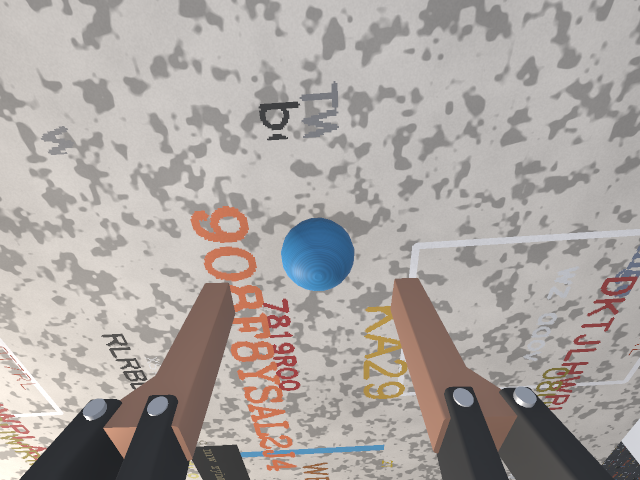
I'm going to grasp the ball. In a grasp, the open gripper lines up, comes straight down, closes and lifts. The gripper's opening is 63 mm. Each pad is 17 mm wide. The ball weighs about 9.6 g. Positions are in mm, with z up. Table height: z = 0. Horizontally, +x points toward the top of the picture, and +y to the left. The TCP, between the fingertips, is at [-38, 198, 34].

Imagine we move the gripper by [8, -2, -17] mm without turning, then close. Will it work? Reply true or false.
true

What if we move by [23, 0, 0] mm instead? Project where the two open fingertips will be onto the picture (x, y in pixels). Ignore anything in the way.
[223, 250] and [399, 245]

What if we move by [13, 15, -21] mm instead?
[203, 243] and [351, 239]

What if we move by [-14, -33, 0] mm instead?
[316, 323] and [466, 319]
